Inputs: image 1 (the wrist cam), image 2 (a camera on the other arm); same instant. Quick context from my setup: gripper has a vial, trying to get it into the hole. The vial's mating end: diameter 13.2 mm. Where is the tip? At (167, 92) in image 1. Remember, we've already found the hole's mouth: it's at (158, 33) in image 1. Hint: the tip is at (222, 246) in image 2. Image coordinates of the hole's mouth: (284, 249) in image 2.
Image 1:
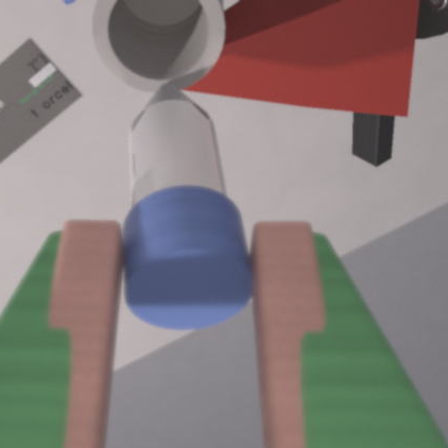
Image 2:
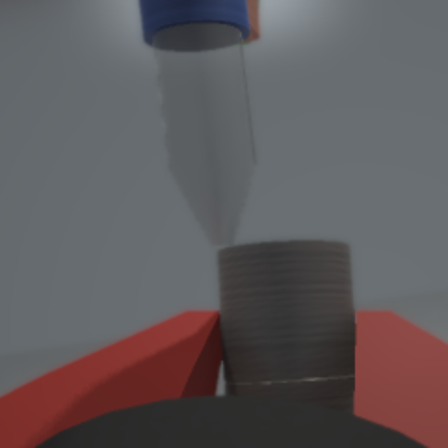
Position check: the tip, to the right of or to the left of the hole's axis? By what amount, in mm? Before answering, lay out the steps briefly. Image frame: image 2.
Tip at (222, 246), hole at (284, 249)
Gap along the axis ≈ 1.1 mm
Pushed straight in, it lands at (223, 253)
Its miss has a component of 60.9 px left
Scale that way ≈ 6.65 px/mm
Offset = 60.9 / 6.65 = 9.2 mm
=> 9.2 mm left

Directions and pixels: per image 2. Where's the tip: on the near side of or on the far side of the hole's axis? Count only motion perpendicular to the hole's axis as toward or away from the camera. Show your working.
Image 2: tip at (222, 246), hole at (284, 249)
Image 1: tip at (167, 92), hole at (158, 33)
Let g be the gap along the axis, d the offset away from image 2's camera, and s the offset to the right in image 2
s ≈ -9.2 mm
In image 2 it looks 1.0 mm out along the axis: 0.99 g - 0.12 d = 1.0
In image 1 it looks 2.2 mm across the axis (right is positive): -0.91 d - 0.4 s = 2.2
Solving: g = 1.2 mm, d = 1.6 mm
=> Far side

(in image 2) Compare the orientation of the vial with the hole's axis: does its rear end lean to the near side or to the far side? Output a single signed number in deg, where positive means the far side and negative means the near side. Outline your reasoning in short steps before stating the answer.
Tip at (222, 246)
30 mm back along its center line: (198, 45)
If it were straight, that would be at (211, 50)
The difference has a component of 5.7 px to the near side
At about 2.41 px/mm, that's 5.7 / 2.41 = 2.4 mm
Its rear end leans asin(2.4 / 30) = 5° that way, so its tip points to the far side
=> -5

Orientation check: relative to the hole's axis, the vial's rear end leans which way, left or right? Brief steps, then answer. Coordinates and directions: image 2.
Tip at (222, 246)
30 mm back along its center line: (198, 45)
If it were straight, that would be at (211, 50)
The difference has a component of 12.4 px left
At about 6.71 px/mm, that's 12.4 / 6.71 = 1.8 mm
Its rear end leans asin(1.8 / 30) = 3° that way, so its tip points right
=> Left
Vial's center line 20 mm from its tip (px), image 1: (176, 173)
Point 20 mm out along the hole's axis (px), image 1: (152, 108)
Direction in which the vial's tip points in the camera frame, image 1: [-0.07, -0.80, 0.59]
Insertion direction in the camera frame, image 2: [0.06, 1.00, -0.02]
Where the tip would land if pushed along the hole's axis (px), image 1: (167, 88)

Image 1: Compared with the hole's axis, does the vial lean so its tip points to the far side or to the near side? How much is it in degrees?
2° to the near side

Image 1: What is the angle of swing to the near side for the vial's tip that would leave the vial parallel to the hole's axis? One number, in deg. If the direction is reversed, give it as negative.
-2
